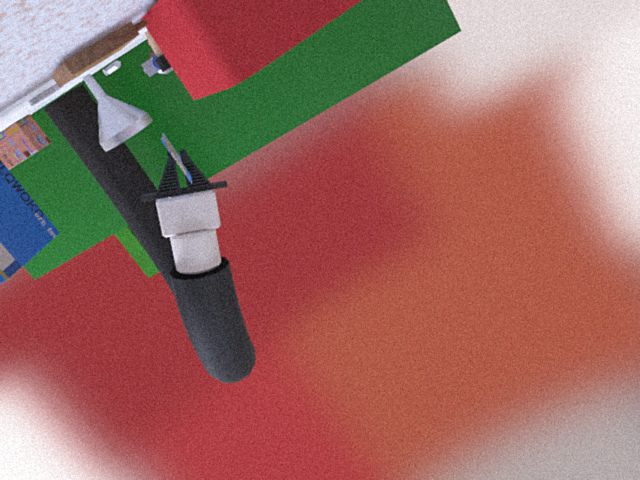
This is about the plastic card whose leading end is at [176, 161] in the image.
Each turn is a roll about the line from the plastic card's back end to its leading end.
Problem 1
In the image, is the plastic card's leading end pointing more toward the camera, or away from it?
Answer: Toward
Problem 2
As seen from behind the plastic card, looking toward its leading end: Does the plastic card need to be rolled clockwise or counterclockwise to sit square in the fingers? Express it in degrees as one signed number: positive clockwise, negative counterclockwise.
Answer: -24
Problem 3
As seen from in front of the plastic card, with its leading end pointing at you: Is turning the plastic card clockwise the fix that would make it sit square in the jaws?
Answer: Yes
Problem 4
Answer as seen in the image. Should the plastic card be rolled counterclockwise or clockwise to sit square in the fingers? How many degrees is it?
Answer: Clockwise, 24°
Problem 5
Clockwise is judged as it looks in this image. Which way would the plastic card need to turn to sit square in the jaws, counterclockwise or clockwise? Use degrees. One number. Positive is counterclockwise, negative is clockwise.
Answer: -24
